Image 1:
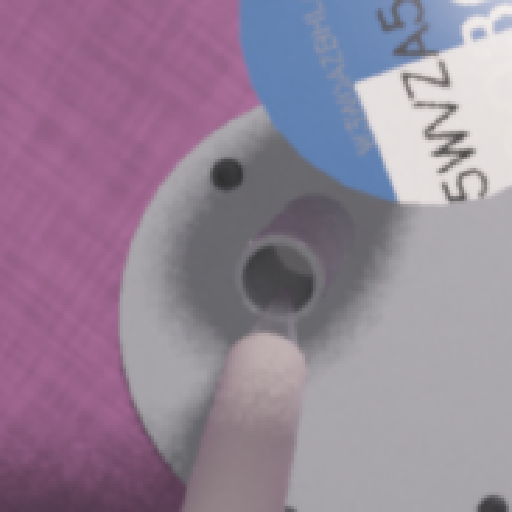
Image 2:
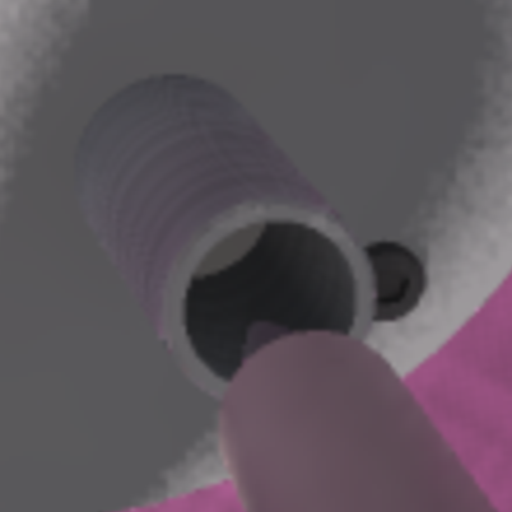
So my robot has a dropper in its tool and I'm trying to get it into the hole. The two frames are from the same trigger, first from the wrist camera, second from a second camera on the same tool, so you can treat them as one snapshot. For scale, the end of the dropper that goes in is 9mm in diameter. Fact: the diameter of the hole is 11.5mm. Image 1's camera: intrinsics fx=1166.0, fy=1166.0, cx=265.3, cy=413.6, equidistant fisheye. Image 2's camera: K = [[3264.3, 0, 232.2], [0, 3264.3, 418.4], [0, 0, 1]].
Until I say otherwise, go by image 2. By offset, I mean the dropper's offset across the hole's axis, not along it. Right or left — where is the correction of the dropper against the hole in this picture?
Right
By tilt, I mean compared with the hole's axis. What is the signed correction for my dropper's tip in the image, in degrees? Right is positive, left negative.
-6.5°
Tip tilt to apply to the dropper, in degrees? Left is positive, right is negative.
+6.5°
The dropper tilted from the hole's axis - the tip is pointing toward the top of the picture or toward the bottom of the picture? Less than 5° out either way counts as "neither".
down
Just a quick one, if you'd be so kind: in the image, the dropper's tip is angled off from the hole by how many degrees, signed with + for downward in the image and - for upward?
+7.3°
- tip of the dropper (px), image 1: x=283, y=293
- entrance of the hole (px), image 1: x=278, y=280
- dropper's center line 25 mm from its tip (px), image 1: x=265, y=370
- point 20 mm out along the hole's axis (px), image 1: x=248, y=319
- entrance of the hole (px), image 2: x=270, y=305
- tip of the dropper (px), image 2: x=261, y=334
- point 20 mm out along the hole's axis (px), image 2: x=350, y=411
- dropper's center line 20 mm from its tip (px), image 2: x=303, y=406
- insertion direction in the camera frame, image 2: [-0.22, -0.35, 0.91]
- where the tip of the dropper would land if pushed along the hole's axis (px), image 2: x=240, y=305
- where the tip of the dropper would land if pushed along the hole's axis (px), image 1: x=291, y=282
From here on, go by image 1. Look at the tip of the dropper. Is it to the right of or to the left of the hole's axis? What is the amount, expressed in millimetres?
2.0 mm right
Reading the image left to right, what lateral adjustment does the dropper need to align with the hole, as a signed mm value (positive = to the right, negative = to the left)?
-2.0 mm
